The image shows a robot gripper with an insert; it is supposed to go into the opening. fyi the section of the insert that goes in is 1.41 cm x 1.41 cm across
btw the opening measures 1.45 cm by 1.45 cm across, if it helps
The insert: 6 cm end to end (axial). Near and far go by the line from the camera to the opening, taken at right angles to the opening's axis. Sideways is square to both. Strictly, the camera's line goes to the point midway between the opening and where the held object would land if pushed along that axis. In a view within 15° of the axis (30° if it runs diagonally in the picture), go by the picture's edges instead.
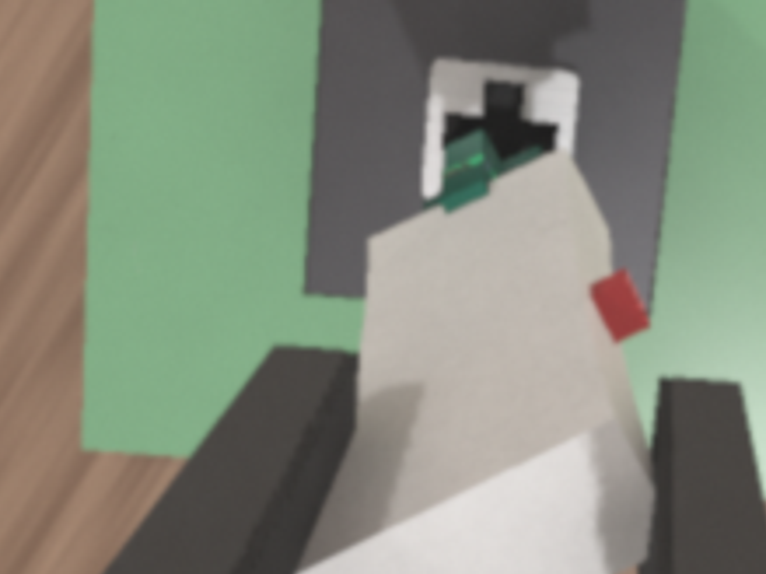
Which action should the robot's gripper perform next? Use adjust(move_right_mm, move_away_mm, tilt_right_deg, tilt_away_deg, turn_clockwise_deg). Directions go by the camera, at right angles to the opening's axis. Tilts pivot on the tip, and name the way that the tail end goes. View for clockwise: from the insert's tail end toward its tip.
adjust(-1.7, -1.6, -10, -1, 30)
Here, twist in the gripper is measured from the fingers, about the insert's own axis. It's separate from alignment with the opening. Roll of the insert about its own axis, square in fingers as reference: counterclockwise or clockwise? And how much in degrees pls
29.9 deg counterclockwise
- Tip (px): x=491, y=188
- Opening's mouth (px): x=500, y=136
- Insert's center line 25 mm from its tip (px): x=492, y=293
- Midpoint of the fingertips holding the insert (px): x=503, y=455
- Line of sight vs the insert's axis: 23.0 deg
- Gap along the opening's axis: 14 mm
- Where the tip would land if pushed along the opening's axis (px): x=507, y=153
